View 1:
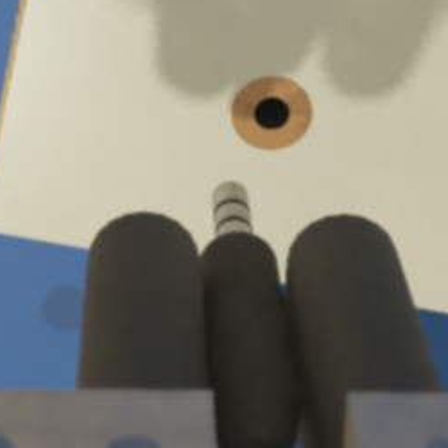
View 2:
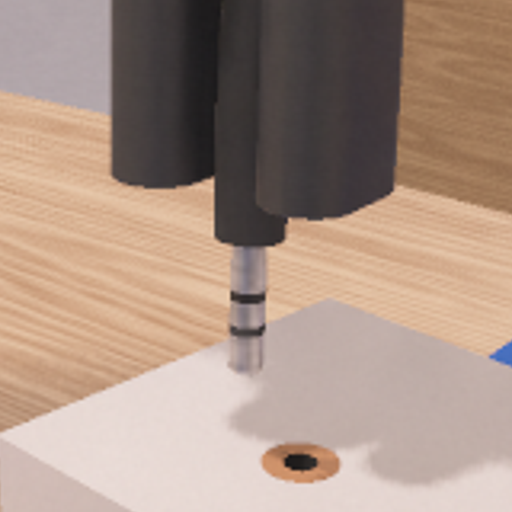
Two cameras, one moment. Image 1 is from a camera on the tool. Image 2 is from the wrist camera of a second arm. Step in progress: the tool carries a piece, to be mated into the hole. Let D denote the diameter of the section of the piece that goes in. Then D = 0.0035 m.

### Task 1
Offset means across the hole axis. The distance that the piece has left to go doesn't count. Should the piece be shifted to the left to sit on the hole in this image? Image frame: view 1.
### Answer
No
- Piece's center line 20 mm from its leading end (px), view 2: (252, 176)
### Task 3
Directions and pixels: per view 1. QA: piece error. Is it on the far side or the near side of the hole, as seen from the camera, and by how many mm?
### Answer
Far side, 3 mm
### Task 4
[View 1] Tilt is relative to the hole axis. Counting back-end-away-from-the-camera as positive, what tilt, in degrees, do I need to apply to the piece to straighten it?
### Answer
3 degrees
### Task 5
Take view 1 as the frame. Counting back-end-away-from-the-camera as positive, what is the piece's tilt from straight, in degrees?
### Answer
-3 degrees
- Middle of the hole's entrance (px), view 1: (271, 113)
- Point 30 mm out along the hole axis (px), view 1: (305, 274)
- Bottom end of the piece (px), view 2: (245, 371)
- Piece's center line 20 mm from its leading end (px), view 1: (241, 303)
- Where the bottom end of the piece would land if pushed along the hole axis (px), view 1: (223, 144)
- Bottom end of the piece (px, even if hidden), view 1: (229, 194)
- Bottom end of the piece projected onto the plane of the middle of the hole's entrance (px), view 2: (242, 463)
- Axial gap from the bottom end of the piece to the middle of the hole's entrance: 10 mm
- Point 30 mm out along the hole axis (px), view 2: (312, 184)
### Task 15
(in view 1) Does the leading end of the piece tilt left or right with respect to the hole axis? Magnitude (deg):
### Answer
0°
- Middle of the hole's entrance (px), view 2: (300, 462)
